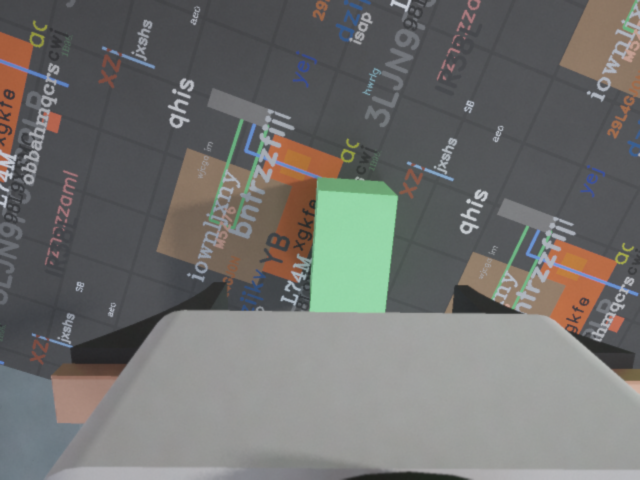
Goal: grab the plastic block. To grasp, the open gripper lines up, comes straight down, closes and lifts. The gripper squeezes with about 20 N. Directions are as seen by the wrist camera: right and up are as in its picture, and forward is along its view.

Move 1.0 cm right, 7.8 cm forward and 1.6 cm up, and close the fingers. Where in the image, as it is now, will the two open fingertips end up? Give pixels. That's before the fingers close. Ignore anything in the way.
[279, 245] and [431, 247]

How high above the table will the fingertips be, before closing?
1.4 cm

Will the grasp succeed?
Yes.

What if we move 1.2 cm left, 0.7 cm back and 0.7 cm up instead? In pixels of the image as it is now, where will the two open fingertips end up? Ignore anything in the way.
[183, 278] and [419, 281]

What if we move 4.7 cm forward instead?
[248, 284] and [422, 286]
